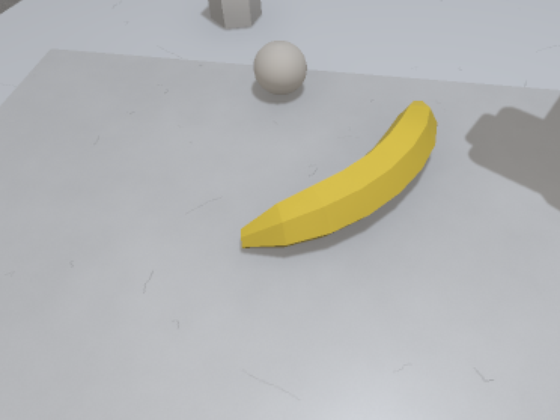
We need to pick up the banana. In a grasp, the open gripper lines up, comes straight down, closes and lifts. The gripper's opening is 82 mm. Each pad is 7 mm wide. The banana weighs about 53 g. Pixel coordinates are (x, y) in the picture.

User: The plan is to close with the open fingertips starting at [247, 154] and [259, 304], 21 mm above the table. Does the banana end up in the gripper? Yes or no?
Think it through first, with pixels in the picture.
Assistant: Way in: clear.
Between the pads: nothing. They close 6 mm short of it.
Answer: No
